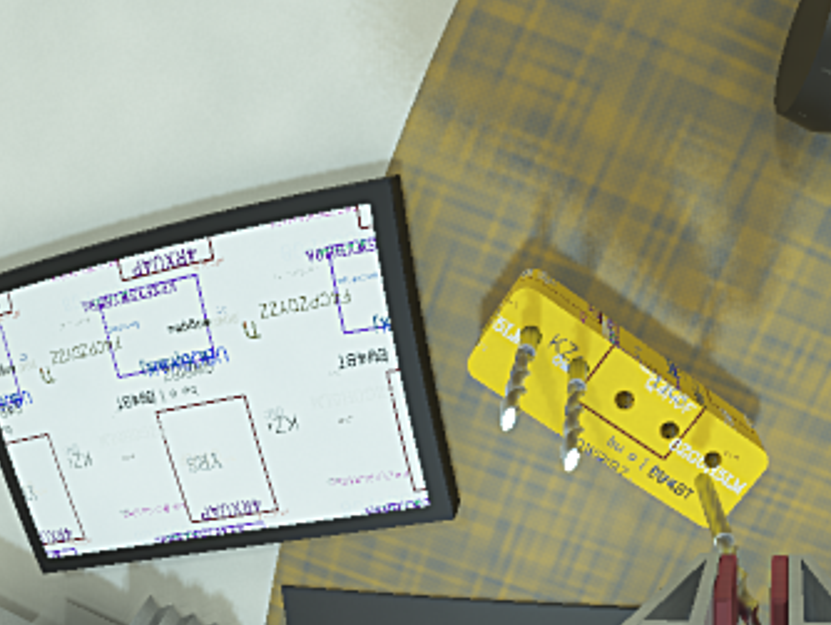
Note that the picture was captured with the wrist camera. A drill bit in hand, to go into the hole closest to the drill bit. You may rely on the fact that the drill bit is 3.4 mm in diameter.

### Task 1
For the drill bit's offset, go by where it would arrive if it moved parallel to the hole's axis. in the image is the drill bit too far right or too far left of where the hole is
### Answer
too far left

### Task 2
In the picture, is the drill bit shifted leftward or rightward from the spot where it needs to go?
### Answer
It's shifted leftward.

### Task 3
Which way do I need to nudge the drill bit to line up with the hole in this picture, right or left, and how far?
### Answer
Right, 2.9 mm

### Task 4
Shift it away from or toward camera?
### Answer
Away

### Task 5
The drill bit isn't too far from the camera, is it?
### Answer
No, it isn't.

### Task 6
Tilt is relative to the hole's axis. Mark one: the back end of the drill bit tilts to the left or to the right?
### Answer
right
